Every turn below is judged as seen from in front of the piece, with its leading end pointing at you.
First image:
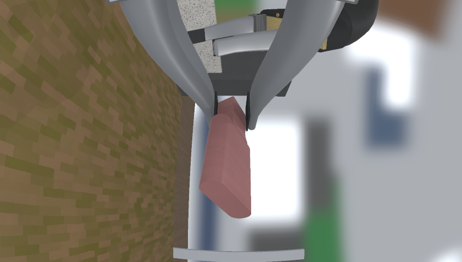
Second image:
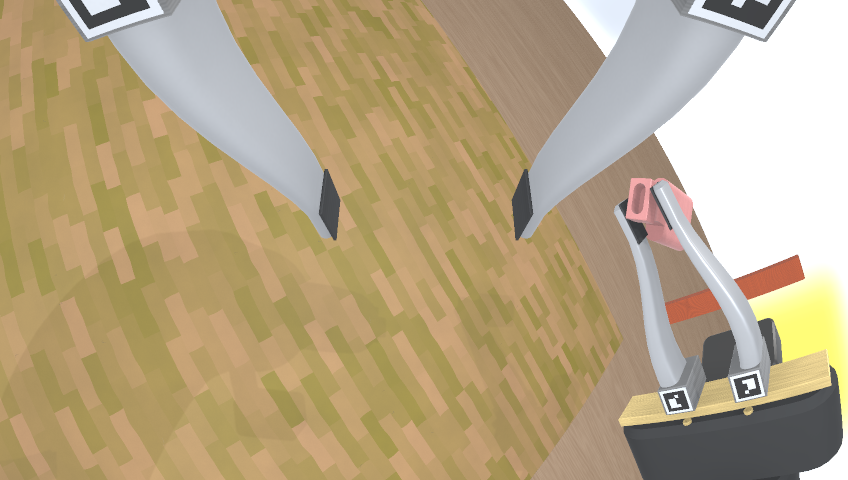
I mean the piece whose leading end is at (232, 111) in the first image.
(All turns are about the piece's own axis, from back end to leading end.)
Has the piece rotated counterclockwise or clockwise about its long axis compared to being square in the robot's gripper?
Clockwise
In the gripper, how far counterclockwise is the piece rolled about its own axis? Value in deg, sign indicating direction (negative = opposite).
-28
